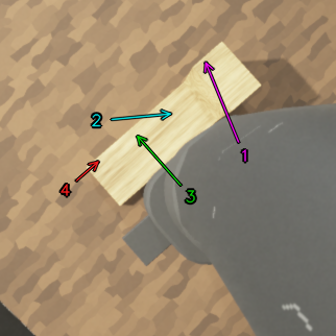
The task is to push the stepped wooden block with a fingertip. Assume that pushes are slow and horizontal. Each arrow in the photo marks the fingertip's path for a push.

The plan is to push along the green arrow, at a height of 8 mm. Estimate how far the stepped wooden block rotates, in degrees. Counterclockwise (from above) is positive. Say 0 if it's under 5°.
-34
